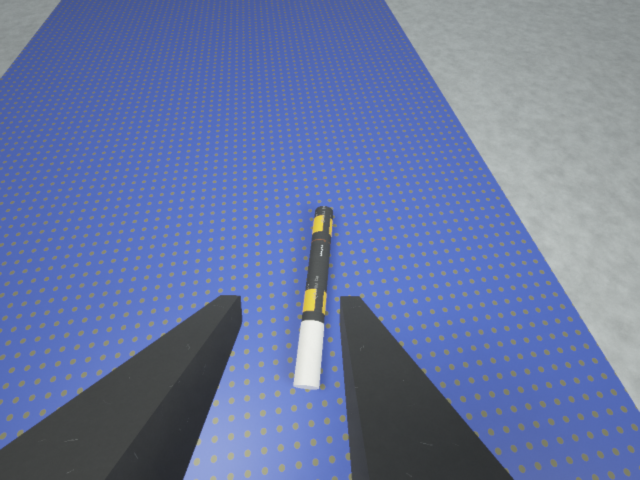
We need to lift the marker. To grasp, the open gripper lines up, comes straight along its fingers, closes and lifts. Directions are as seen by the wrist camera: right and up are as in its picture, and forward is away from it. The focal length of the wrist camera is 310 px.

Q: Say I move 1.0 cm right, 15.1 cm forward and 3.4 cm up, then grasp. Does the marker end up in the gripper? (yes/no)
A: yes
